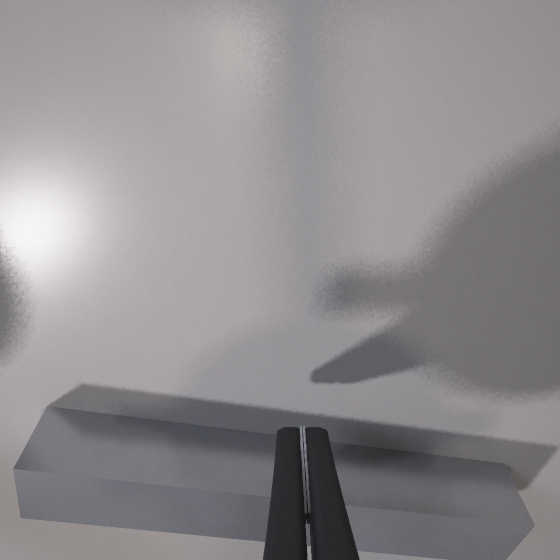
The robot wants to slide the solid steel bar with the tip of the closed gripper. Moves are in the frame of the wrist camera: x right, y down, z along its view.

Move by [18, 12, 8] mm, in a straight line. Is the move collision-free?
Yes.

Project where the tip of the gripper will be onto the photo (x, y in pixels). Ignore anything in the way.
[359, 462]

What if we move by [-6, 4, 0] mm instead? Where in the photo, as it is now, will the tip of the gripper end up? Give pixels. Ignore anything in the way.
[281, 444]

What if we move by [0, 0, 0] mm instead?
[303, 431]
